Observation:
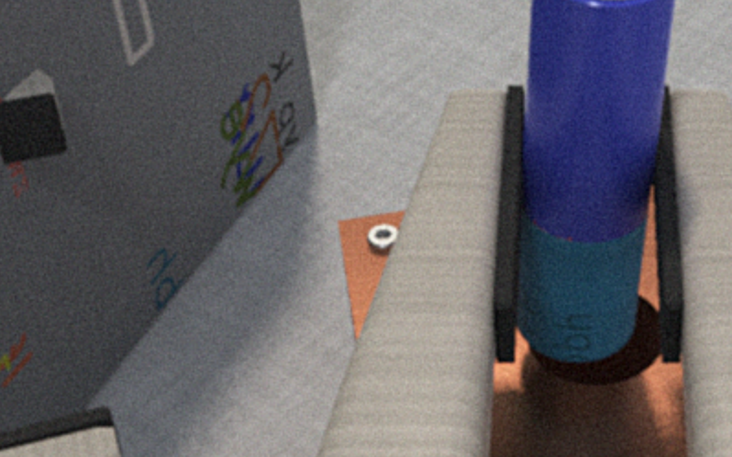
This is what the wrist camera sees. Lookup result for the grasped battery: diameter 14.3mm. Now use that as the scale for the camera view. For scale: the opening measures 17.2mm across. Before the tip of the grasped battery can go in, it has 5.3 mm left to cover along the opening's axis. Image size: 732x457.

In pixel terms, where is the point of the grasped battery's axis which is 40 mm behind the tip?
(598, 45)

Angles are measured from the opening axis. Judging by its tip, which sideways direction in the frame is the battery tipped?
Left

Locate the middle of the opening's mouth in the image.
(596, 332)

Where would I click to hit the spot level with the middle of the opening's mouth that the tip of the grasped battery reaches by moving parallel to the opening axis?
(574, 350)

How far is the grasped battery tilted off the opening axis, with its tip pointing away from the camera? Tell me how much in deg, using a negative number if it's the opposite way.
0

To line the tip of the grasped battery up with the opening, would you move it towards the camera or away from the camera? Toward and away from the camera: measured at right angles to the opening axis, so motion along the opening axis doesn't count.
away

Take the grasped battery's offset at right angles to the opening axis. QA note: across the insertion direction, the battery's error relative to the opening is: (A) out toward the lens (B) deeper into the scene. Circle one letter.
A

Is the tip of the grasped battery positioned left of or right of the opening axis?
left

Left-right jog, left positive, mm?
-2.6 mm

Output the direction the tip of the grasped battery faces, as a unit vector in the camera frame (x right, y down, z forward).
[-0.07, 0.77, 0.64]

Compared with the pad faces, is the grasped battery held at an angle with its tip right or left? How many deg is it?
left, 4°

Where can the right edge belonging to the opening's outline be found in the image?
(665, 332)

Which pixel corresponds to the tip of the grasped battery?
(574, 319)

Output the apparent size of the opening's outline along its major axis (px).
139 px

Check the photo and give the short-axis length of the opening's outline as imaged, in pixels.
101 px

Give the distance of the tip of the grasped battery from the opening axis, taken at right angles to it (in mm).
3.9 mm

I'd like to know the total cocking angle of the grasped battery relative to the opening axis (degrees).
4°
